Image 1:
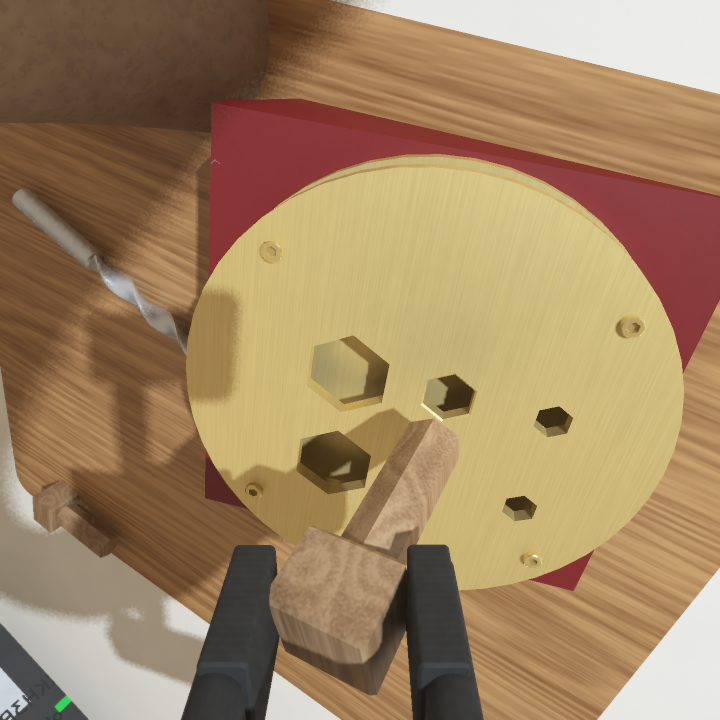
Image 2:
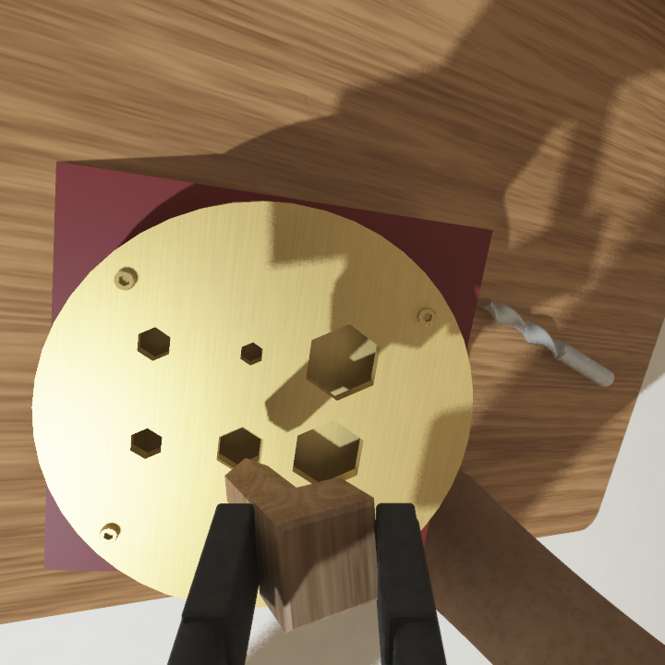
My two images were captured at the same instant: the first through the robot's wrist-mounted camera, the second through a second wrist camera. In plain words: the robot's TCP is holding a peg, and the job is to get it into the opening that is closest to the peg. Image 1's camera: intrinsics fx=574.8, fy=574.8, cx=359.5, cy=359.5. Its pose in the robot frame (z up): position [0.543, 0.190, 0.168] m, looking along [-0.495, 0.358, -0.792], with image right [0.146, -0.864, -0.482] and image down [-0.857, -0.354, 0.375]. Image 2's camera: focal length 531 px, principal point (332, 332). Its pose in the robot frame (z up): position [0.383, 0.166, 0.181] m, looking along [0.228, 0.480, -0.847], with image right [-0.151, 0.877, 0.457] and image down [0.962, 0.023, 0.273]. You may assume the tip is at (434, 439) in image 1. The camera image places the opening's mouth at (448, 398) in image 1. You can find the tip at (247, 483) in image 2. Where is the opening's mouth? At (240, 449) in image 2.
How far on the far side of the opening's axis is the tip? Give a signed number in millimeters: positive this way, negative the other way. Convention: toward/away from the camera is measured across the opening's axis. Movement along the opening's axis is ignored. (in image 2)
0.2
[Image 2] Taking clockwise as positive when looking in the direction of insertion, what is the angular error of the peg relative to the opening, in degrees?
-10°
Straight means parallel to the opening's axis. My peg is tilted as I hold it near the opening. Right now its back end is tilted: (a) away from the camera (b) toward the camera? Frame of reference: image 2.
b
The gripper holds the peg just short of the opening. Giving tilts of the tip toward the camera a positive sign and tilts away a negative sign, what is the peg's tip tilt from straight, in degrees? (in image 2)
-13°
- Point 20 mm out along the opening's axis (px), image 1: (444, 442)
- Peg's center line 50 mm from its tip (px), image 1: (332, 626)
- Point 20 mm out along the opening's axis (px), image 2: (239, 483)
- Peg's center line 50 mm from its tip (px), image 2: (323, 555)
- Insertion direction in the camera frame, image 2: [-0.16, -0.25, 0.96]
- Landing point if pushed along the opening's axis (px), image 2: (247, 450)
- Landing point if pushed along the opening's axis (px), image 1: (439, 396)
